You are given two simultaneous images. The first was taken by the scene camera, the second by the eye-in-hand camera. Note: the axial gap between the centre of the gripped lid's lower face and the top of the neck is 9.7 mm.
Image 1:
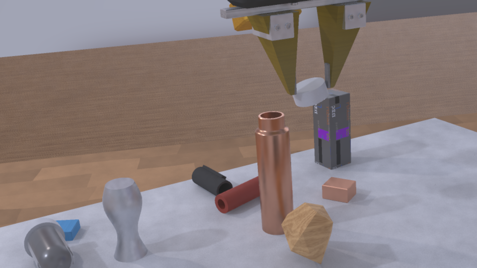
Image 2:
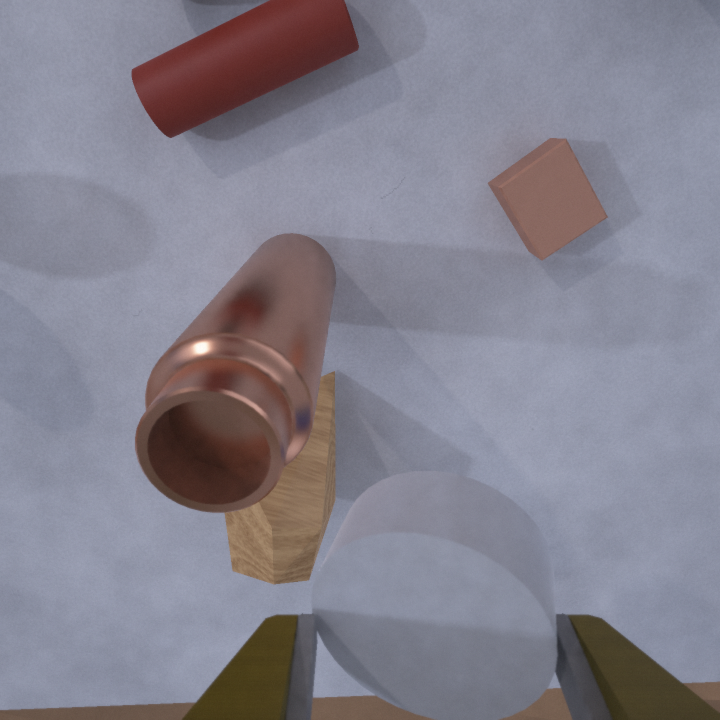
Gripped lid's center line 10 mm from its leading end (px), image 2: [428, 623]
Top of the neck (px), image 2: [209, 454]
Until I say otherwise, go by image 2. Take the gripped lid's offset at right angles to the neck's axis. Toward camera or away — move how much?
5.4 mm toward the camera.
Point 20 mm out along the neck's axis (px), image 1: [269, 89]
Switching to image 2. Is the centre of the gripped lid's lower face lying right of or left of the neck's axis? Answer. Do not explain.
Right
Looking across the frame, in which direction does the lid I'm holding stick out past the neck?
To the right.
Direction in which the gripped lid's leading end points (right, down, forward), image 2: [0.29, -0.37, 0.88]
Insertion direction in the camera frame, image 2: [0.00, -0.39, 0.92]
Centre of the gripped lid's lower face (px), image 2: [442, 559]
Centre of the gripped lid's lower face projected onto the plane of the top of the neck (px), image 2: [432, 508]
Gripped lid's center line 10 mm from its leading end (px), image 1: [308, 87]
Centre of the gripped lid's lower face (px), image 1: [312, 98]
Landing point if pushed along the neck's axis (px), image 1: [312, 110]
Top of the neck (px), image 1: [271, 115]
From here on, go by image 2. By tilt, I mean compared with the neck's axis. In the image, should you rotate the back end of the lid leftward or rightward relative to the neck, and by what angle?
Rightward, 17°
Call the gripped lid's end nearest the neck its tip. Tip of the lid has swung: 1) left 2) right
2
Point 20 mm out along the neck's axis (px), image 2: [156, 566]
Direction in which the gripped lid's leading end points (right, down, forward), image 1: [0.35, 0.85, 0.40]
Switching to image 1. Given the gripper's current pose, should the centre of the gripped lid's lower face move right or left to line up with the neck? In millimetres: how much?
Left, 31.5 mm
